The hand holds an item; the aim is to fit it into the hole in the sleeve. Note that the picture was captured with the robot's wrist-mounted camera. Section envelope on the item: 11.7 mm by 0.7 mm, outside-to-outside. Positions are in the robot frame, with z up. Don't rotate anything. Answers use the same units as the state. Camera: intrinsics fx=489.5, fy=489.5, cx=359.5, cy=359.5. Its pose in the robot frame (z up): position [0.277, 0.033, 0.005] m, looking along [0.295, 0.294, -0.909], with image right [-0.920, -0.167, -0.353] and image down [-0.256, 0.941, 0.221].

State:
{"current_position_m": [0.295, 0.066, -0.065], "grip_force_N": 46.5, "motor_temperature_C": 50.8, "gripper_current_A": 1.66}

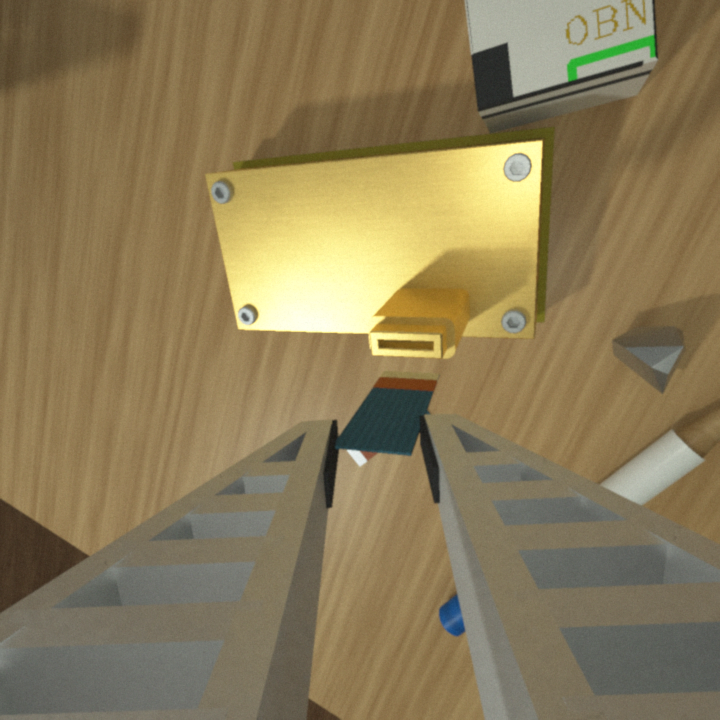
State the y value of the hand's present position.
0.066
